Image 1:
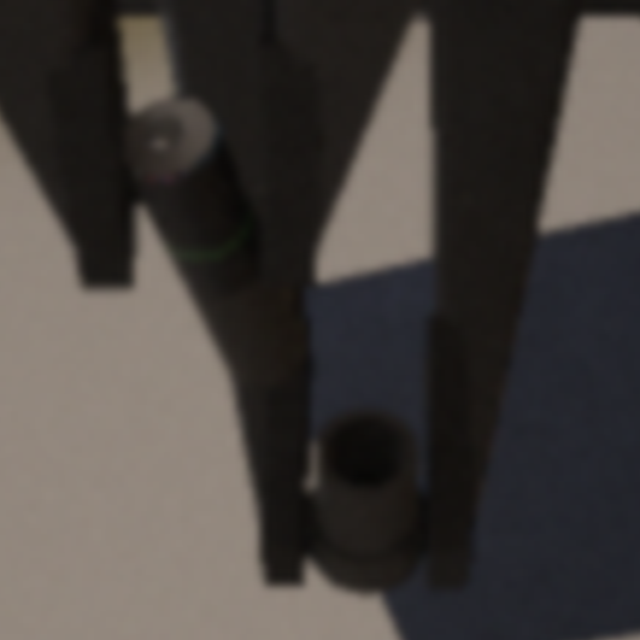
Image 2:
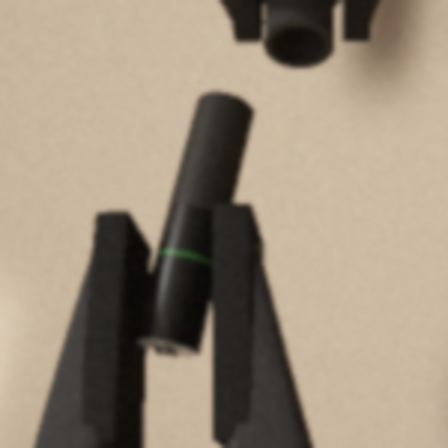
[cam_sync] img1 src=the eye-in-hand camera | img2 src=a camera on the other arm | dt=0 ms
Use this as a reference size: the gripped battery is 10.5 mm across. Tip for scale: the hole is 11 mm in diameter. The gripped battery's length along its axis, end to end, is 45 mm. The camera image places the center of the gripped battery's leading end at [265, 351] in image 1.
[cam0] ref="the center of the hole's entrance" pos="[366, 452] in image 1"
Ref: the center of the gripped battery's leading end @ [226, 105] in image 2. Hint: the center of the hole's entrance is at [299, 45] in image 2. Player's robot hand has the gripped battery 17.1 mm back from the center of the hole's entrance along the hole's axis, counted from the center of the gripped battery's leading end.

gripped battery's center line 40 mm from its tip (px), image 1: [177, 160]
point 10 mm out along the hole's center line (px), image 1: [366, 408]
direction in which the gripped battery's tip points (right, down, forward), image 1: [0.23, 0.38, 0.90]
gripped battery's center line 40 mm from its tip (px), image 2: [172, 324]
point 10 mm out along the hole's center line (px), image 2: [297, 86]
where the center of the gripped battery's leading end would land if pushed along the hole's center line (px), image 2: [234, 34]
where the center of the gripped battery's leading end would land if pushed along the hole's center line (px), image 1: [273, 429]

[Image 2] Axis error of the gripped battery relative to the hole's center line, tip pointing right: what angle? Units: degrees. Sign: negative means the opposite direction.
+8.2

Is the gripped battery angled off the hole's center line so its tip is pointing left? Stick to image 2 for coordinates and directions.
no

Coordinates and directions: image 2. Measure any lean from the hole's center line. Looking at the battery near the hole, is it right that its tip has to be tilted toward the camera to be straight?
No

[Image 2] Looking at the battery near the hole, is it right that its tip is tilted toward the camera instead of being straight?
Yes

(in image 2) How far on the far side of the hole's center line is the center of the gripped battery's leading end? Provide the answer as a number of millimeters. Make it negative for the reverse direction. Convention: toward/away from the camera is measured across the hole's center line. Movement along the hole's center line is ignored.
-1.9

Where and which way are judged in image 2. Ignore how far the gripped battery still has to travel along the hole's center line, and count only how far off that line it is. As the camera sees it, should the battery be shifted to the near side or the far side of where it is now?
the far side

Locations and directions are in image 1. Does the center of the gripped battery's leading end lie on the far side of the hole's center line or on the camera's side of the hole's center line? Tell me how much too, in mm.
far side, 4.2 mm

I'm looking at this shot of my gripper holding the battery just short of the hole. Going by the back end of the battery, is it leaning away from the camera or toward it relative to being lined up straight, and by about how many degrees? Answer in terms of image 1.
Toward the camera, 6.6°

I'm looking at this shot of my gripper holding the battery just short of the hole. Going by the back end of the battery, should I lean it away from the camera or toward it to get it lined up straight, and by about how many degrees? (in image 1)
Away from the camera, 6.6°
